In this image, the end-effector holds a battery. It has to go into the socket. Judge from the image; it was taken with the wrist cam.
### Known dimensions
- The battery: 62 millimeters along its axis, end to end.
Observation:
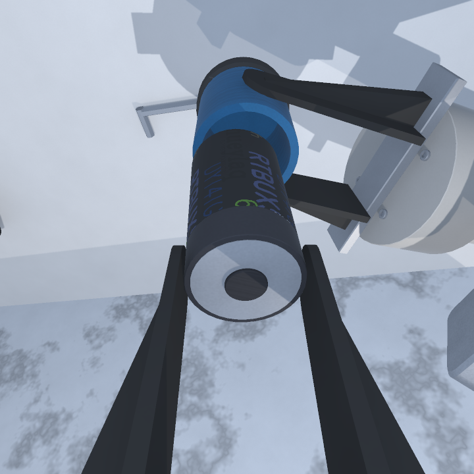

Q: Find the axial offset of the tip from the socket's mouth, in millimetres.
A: 4.4 mm
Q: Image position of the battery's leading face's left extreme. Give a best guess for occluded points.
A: [192, 171]
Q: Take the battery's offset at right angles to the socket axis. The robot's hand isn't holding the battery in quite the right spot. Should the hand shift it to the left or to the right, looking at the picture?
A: It should shift it to the right.
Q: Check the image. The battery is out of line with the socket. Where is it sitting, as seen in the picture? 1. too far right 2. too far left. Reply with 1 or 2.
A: 2
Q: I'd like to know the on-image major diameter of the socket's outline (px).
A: 90 px
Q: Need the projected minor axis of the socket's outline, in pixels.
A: 81 px
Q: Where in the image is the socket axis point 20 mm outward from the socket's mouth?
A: [247, 181]
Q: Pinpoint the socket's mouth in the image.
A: [245, 155]
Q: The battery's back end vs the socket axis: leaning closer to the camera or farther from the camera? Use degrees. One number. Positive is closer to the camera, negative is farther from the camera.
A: -1
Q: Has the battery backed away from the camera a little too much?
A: Yes
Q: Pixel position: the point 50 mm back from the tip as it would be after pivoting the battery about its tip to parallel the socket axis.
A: [236, 254]
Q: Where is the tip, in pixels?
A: [235, 169]
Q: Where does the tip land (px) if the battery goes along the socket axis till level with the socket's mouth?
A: [234, 163]
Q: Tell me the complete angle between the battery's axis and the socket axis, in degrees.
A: 2°
